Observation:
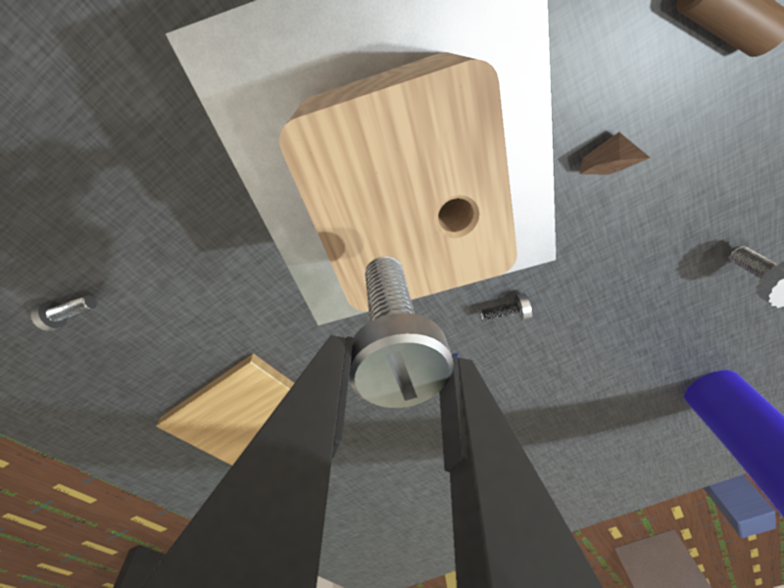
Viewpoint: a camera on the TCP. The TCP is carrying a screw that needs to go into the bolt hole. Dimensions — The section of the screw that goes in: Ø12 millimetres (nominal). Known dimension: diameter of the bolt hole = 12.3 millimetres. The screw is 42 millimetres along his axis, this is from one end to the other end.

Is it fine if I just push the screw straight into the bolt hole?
Not yet. Shift the screw 27 mm right. Then push it straight in.
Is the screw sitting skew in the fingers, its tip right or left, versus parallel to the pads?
left
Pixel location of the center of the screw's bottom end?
x=384, y=271
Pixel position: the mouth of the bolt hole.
x=456, y=217
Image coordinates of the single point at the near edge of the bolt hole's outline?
x=452, y=200
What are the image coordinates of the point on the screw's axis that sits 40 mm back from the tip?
x=401, y=370
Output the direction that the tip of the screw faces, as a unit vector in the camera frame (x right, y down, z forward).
[-0.11, -0.58, 0.80]
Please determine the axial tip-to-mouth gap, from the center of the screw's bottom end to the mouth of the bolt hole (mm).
19 mm
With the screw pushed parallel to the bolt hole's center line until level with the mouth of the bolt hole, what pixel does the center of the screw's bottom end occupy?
x=380, y=243
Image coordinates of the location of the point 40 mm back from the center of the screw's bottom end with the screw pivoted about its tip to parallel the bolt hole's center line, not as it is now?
x=395, y=367
